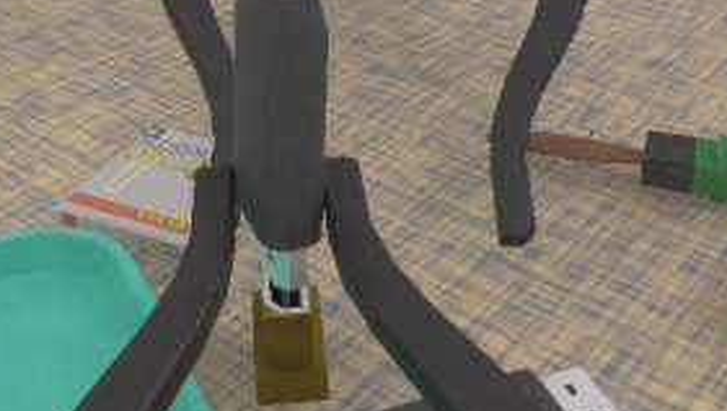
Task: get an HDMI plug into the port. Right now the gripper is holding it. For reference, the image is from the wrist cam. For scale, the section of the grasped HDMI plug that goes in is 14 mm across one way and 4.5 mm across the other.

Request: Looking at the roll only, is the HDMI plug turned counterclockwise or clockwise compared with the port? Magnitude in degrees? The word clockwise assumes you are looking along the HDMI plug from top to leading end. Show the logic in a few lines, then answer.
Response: Across its leading end, its midline runs from [263, 268] to [289, 262]
Matched to the port, that would run from [262, 265] to [290, 265]
So it's rolled about 18° counterclockwise
Answer: Counterclockwise, 18 deg
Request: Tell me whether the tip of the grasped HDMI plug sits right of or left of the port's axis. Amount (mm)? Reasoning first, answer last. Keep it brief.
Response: Leading end at [276, 265], port at [284, 280]
Gap along the axis ≈ 8.5 mm
Pushed straight in, it lands at [279, 308]
Its miss has a component of 6.7 px left
Scale that way ≈ 5.98 px/mm
Offset = 6.7 / 5.98 = 1.1 mm
Answer: Left, 1.1 mm
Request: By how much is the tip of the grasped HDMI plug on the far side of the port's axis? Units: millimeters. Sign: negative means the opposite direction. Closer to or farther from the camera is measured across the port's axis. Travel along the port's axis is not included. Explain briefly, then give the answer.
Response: Leading end at [276, 265], port at [284, 280]
Gap along the axis ≈ 8.5 mm
Pushed straight in, it lands at [279, 308]
Its miss has a component of 27.5 px toward the camera
Scale that way ≈ 3.86 px/mm
Offset = 27.5 / 3.86 = 7.1 mm
Answer: -7.1
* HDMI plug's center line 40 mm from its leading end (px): [279, 40]
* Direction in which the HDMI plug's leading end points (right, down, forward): [-0.01, 0.93, 0.36]
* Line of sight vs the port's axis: 52 deg
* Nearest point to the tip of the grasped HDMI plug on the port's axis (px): [281, 238]
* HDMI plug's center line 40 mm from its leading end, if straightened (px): [259, 41]
